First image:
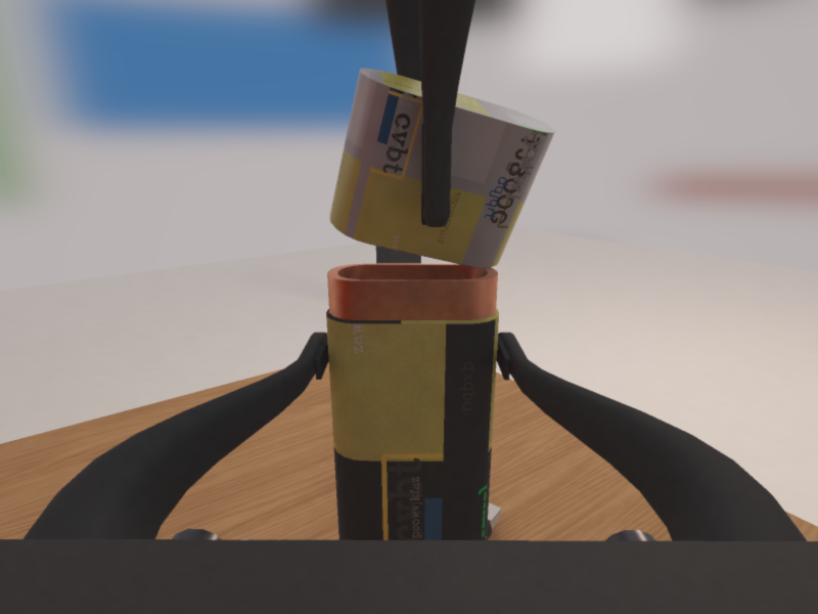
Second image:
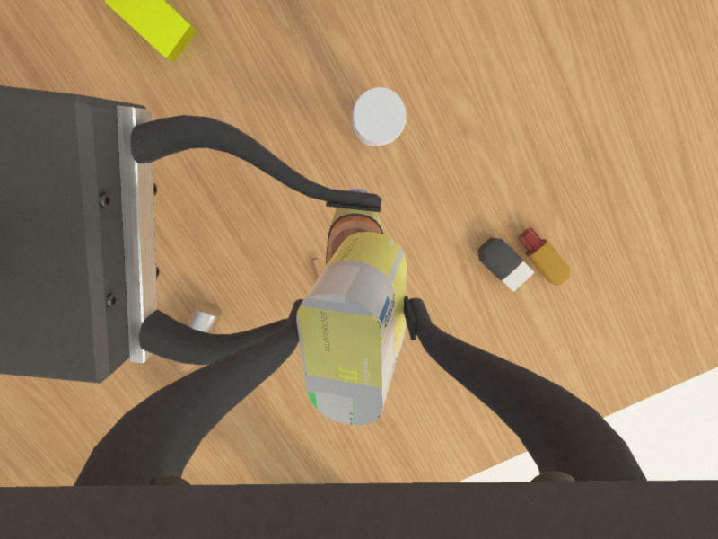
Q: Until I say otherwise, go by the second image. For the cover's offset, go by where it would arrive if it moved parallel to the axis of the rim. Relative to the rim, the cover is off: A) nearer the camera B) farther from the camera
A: B
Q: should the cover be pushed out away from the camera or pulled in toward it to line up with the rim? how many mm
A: pulled in toward the camera, 2.0 mm
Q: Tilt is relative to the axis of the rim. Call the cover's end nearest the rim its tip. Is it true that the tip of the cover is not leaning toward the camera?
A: No
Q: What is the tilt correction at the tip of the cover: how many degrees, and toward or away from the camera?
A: 14.4° away from the camera
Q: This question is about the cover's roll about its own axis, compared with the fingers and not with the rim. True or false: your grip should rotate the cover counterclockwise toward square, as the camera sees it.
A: False
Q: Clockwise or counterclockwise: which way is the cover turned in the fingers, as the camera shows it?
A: counterclockwise
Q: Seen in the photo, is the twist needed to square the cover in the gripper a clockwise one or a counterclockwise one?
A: It's a clockwise twist.
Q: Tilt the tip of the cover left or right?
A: Left
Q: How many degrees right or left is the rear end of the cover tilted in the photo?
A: 16.5° left.
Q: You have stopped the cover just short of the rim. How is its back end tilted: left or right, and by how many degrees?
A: Left, 16.5°
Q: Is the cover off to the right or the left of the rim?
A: It's off to the right.
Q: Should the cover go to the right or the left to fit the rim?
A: It should go to the left.
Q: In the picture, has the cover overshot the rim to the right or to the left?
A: It has overshot to the right.
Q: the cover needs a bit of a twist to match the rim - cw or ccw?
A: cw
